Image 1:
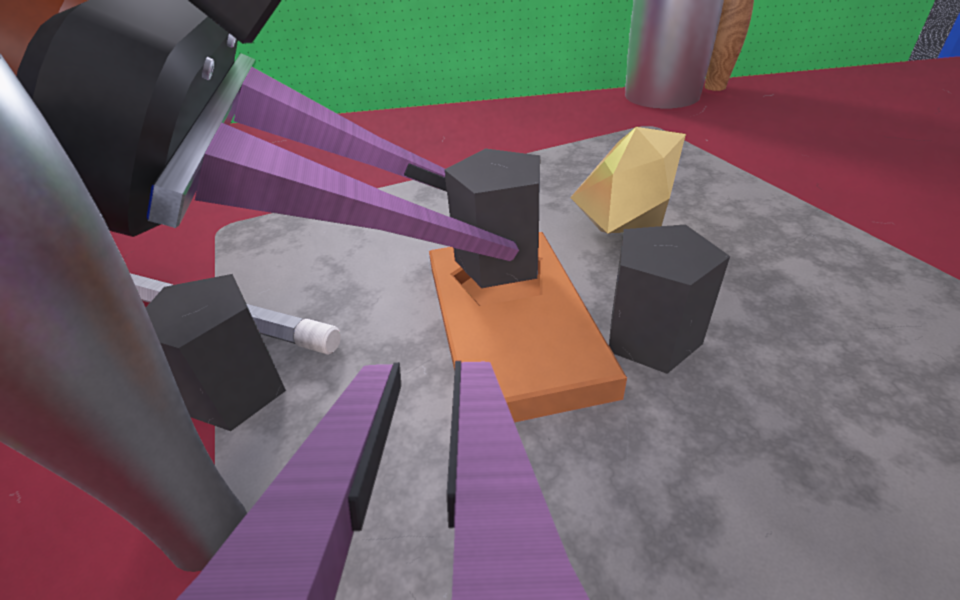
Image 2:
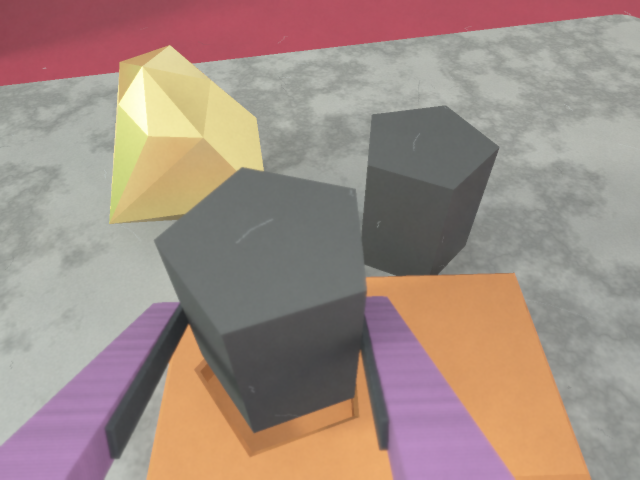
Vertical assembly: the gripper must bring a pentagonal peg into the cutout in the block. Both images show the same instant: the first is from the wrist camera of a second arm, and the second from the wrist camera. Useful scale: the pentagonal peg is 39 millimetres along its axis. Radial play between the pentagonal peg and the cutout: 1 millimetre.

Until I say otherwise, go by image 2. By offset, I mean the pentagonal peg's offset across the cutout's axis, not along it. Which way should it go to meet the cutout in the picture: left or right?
Left
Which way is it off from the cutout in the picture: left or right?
Right
